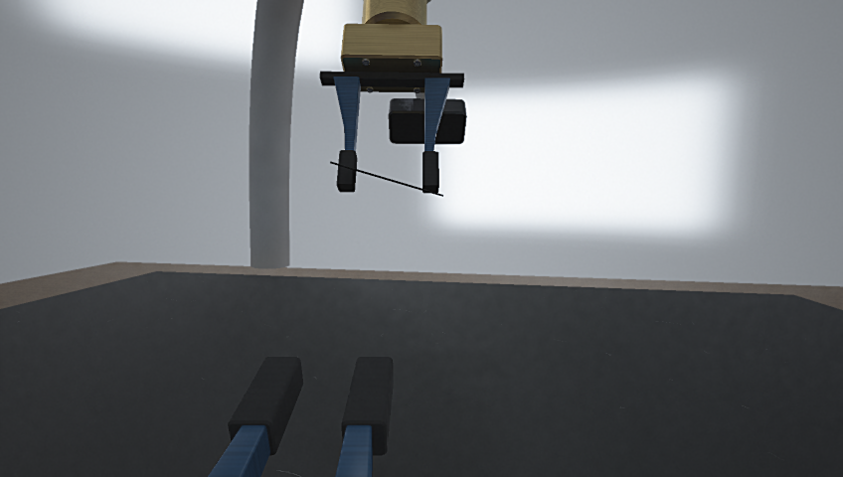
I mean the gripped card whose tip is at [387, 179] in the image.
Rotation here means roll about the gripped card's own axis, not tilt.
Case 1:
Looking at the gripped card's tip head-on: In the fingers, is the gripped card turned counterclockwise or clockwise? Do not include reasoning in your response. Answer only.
clockwise

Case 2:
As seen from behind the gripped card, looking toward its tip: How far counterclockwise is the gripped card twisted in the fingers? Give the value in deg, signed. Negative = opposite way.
16

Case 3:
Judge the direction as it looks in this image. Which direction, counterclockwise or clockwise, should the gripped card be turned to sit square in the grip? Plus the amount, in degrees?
16° counterclockwise

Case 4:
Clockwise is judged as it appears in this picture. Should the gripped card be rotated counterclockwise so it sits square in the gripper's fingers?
yes
